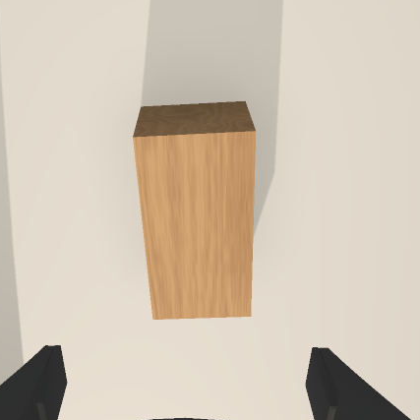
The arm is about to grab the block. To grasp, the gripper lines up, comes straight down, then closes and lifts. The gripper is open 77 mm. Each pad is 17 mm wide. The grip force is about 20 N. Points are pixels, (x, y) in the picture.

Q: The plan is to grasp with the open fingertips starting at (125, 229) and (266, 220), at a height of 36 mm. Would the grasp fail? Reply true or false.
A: false
